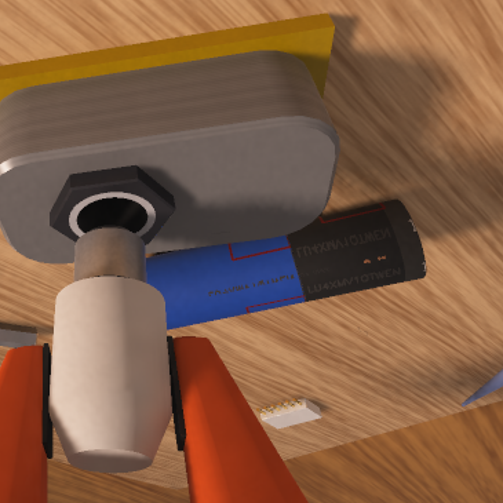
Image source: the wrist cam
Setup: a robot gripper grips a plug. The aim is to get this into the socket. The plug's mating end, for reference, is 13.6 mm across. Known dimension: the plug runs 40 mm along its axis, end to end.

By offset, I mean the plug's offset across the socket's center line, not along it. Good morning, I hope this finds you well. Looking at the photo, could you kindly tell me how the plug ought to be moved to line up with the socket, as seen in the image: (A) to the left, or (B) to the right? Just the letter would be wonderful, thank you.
B
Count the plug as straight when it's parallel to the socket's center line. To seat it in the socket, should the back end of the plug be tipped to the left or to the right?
right
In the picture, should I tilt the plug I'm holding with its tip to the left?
Yes
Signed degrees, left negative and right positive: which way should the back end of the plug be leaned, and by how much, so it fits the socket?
+4°
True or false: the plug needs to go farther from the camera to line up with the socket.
False
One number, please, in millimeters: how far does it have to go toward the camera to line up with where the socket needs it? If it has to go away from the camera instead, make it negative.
+4 mm
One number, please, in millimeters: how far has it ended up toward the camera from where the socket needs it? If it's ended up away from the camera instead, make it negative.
-4 mm
